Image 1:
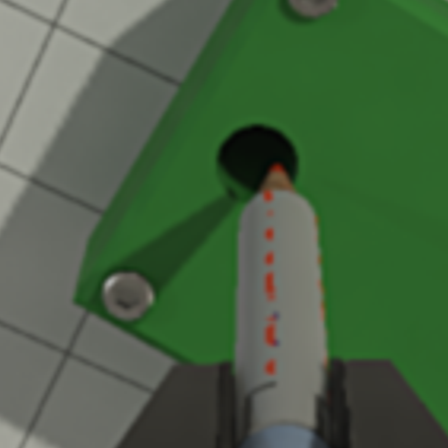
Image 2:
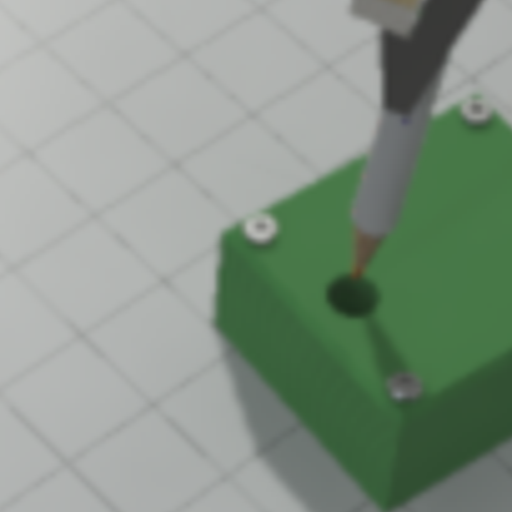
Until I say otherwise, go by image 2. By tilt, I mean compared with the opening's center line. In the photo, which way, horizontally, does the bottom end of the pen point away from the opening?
Left
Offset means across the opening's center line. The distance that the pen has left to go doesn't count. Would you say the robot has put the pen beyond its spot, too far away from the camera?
Yes
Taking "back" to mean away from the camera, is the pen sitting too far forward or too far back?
too far back
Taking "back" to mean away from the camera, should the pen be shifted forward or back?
forward
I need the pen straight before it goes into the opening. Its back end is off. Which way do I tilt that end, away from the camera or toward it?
Away from the camera.
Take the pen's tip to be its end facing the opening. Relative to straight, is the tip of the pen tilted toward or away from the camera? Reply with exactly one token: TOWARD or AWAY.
AWAY
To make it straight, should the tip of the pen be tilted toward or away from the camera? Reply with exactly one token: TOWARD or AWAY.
TOWARD
